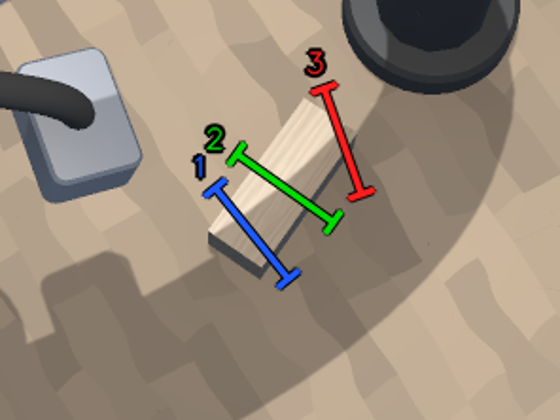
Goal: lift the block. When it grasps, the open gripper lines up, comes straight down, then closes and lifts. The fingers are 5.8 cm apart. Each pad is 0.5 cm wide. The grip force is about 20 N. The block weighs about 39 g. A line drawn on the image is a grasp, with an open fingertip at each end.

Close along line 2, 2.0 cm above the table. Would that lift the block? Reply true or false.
true
